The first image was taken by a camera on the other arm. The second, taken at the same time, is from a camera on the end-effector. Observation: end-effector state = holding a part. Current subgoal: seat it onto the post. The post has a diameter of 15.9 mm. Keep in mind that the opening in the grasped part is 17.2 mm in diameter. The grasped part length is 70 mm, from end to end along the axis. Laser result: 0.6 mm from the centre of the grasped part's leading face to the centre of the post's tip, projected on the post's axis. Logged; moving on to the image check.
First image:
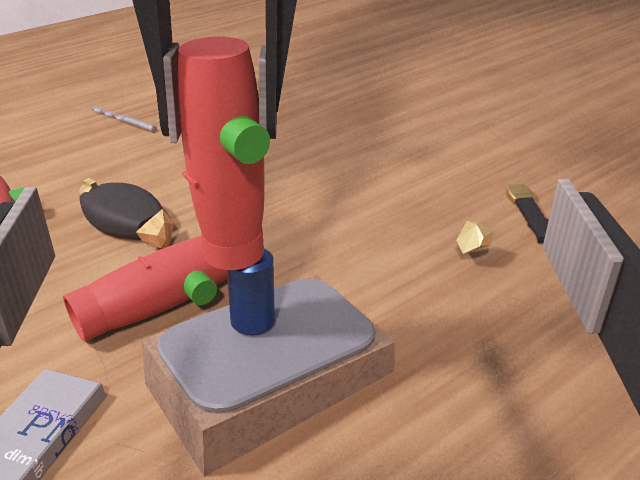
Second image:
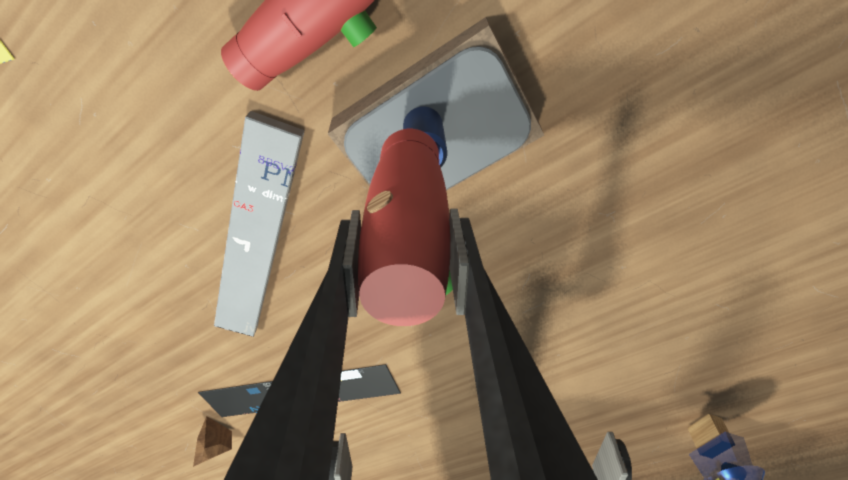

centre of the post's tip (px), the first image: [249, 254]
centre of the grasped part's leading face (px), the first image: [234, 252]
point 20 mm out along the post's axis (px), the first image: [247, 202]
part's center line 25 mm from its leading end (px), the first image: [227, 188]
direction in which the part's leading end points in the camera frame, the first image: [0.01, 0.83, 0.56]
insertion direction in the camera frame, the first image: [-0.02, 0.85, 0.53]
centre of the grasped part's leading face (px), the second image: [409, 155]
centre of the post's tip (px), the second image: [425, 155]
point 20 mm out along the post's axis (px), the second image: [426, 182]
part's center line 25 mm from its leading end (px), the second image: [407, 193]
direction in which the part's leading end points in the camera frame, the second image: [0.01, -0.62, 0.79]
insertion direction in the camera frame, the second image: [-0.02, -0.58, 0.81]
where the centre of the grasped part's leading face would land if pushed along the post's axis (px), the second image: [409, 154]
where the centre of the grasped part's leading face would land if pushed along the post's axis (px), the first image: [234, 254]

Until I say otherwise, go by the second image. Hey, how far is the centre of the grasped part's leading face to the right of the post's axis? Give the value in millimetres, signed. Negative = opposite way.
-5

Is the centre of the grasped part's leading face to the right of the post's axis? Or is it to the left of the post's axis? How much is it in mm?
5 mm left

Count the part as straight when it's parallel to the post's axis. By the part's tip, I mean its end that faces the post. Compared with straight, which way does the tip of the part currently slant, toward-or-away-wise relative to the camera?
Toward the camera

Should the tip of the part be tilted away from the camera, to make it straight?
Yes

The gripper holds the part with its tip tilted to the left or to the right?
The tip is tilted to the right.

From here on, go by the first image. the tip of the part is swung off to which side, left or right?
right

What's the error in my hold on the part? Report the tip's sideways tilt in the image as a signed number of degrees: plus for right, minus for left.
2°
